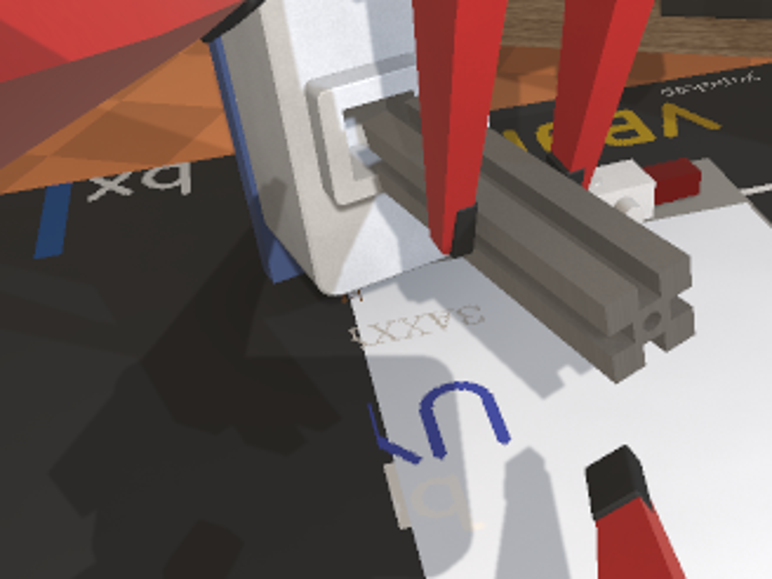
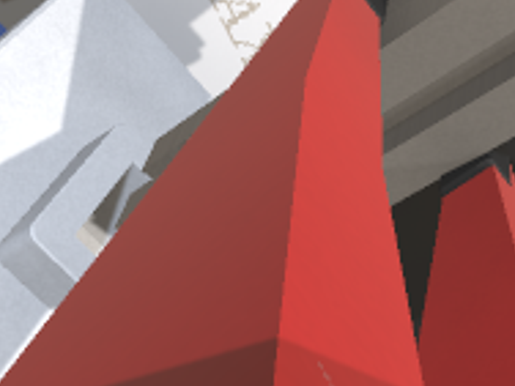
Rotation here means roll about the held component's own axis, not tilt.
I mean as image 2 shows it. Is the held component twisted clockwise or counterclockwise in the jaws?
Counterclockwise
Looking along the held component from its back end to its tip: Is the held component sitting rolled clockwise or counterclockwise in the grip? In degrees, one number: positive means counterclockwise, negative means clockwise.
9
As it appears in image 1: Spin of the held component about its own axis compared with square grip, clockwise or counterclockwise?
Counterclockwise
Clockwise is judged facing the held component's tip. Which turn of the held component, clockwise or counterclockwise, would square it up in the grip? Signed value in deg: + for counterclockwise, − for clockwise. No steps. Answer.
9
